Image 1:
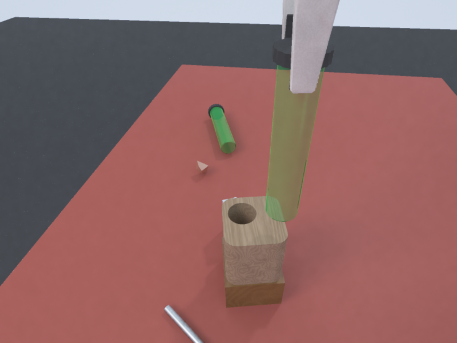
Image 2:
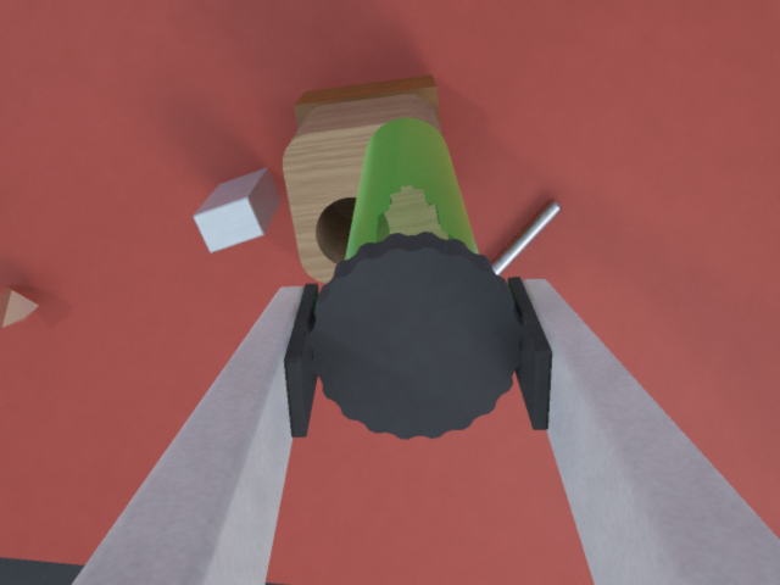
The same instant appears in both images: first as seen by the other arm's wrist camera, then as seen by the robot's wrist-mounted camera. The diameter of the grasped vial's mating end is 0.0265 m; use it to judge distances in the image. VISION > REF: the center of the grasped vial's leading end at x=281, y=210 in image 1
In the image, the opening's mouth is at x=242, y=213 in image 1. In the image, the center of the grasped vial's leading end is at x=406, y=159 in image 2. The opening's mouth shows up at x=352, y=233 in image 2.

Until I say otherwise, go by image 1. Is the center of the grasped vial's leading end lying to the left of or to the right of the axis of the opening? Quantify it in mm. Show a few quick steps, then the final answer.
Tip at x=281, y=210, opening at x=242, y=213
Gap along the axis ≈ 26.6 mm
Pushed straight in, it lands at x=278, y=230
Its miss has a component of 37.6 px right
Scale that way ≈ 1.1 px/mm
Offset = 37.6 / 1.1 = 34.2 mm
=> 34.2 mm right

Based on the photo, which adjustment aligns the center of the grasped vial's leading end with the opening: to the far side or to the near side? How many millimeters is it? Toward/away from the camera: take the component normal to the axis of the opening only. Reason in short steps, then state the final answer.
Image 1: tip at x=281, y=210, opening at x=242, y=213
Image 2: tip at x=406, y=159, opening at x=352, y=233
Let g be the gap along the axis, d the offset away from image 1's camera, and s the offset to the right in image 1
s ≈ 34.1 mm
In image 1 it looks 3.1 mm out along the axis: 0.67 g + 0.74 d - 0.07 s = 3.1
In image 2 it looks 13.0 mm across the axis (right is positive): -0.99 d - 0.11 s = 13.0
Solving: g = 26.9 mm, d = -16.9 mm
=> 16.9 mm to the far side
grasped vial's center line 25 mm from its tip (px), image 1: x=284, y=188
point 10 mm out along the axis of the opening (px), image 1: x=242, y=205
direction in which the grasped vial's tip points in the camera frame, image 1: [0.02, 0.77, 0.64]
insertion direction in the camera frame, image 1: [0.02, 0.76, 0.64]
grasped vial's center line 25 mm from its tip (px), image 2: x=407, y=179
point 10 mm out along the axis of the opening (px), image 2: x=351, y=242
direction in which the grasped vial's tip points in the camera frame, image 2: [0.00, -0.39, 0.92]
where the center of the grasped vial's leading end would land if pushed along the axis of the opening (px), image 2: x=405, y=143

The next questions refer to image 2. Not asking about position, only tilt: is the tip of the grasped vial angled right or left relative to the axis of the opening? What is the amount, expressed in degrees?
0°
